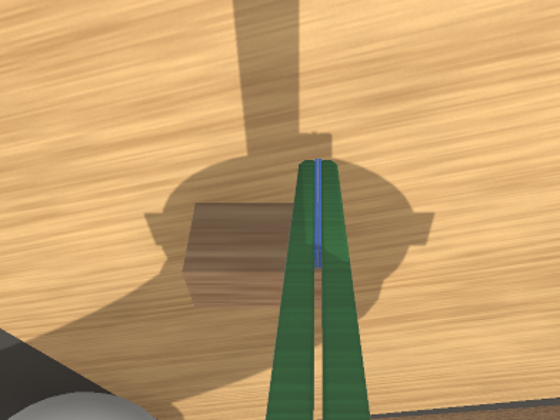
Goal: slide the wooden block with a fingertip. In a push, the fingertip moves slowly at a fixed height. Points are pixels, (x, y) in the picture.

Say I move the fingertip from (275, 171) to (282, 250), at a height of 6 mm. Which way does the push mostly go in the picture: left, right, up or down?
down

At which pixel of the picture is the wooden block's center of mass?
(262, 255)

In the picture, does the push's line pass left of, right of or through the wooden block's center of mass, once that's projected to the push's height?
Right of it

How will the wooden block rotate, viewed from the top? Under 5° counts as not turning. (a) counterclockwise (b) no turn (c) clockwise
c
